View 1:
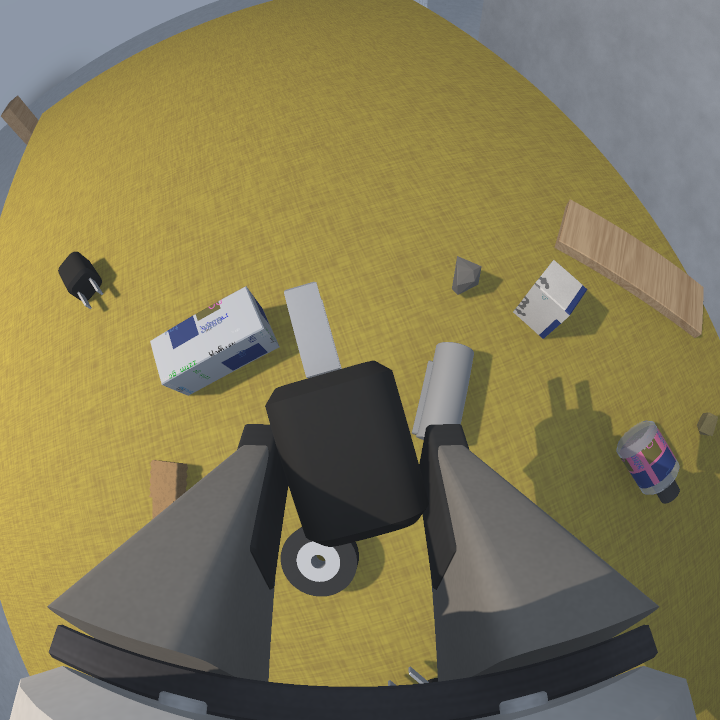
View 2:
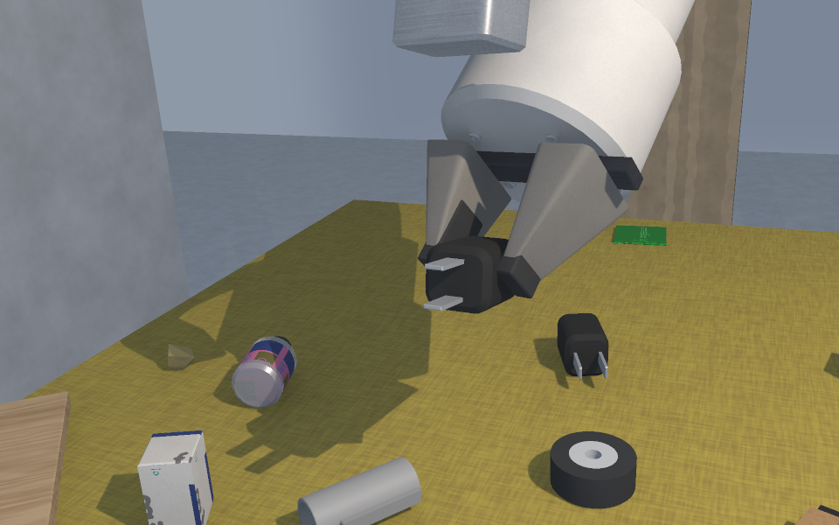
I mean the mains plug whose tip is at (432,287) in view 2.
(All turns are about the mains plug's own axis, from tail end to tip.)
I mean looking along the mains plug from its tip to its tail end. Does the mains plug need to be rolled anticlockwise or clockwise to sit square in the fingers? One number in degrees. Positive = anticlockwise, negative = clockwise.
0
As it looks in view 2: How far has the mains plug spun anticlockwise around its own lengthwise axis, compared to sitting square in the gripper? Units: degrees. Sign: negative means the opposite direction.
0
